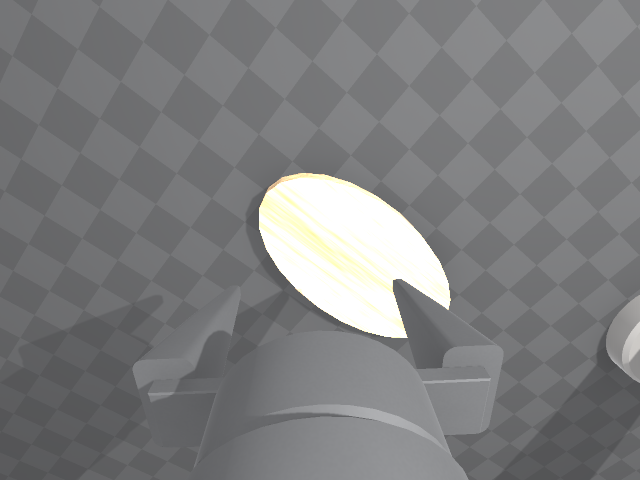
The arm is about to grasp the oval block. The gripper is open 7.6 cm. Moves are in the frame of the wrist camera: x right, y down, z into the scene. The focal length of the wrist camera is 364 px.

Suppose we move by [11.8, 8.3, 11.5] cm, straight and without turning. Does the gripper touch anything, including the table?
No.

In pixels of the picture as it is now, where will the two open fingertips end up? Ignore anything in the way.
[416, 372] and [508, 368]

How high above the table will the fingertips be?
1.2 cm

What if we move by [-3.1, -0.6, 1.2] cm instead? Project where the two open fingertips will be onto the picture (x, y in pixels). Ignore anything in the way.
[186, 276] and [329, 271]

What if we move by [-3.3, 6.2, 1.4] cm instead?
[185, 403] and [326, 397]
